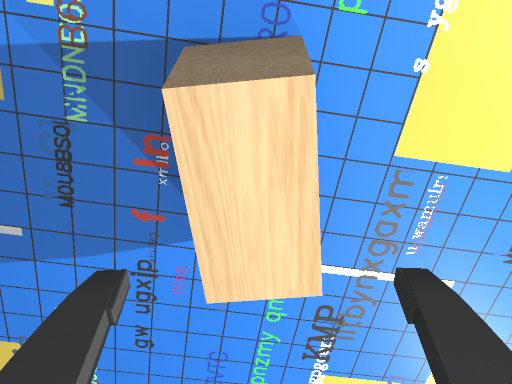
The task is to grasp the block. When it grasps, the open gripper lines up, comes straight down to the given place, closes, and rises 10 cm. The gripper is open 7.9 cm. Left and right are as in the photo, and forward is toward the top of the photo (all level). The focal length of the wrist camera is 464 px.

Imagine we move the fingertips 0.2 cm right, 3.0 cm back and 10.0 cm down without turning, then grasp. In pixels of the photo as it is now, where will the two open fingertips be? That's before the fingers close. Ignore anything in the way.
(187, 189) and (340, 187)

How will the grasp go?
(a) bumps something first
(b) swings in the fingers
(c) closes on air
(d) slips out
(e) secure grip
e
